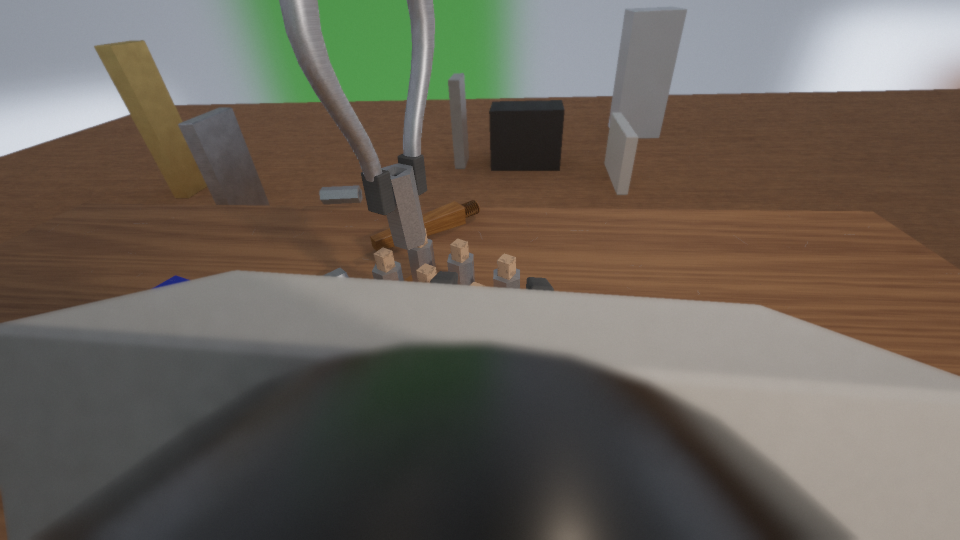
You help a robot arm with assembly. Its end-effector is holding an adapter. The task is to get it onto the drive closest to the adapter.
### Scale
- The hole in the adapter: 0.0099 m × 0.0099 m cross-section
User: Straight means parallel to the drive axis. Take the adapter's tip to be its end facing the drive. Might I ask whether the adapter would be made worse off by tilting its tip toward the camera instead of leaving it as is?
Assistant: No

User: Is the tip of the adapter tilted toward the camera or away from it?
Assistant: away

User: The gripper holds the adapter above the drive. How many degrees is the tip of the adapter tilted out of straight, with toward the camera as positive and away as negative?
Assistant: -2°

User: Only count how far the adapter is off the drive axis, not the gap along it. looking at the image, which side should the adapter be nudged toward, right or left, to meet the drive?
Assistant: right

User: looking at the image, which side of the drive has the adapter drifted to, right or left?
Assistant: left

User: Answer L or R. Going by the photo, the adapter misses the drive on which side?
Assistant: L

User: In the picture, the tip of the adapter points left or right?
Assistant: right

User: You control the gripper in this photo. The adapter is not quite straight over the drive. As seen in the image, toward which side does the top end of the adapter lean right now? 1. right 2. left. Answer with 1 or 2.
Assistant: 2

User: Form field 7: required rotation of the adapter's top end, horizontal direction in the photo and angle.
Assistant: Right, 3°
